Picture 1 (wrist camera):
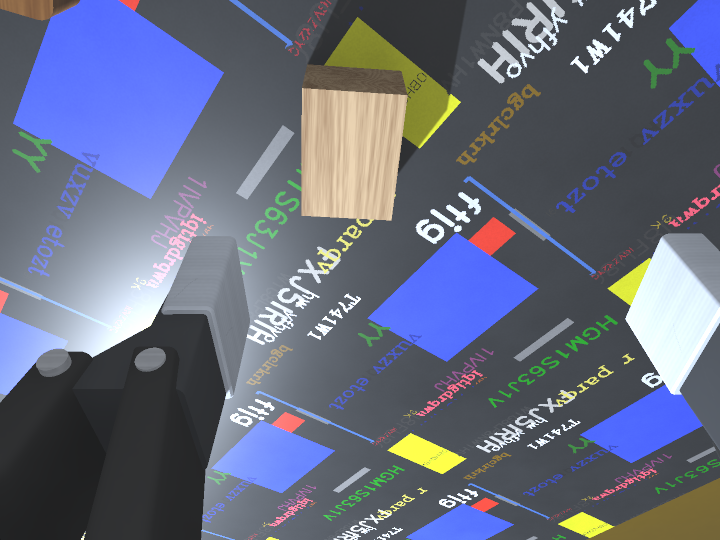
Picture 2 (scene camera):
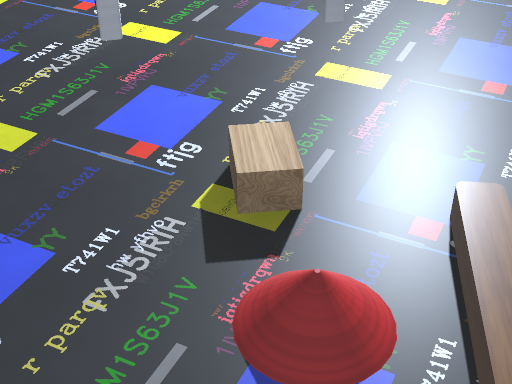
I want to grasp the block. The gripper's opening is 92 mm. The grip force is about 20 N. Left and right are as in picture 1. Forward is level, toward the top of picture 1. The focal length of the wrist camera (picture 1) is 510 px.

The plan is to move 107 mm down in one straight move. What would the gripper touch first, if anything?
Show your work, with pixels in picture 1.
Path of the gripper's tip: (443, 280) to (404, 110)
Height above the table: 100 mm to -7 mm
After 101 mm, a finger hits the table at (554, 85).
Answer: The table
